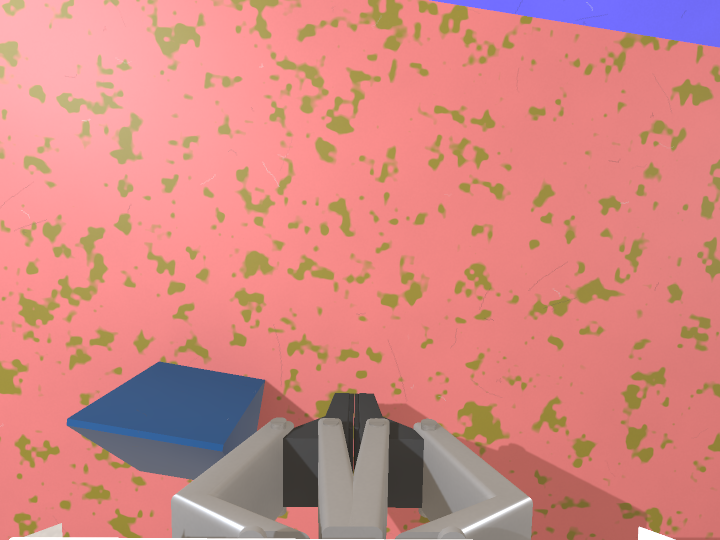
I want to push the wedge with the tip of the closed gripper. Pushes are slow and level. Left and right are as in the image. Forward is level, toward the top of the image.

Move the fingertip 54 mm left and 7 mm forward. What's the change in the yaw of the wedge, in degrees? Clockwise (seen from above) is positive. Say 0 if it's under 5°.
-63
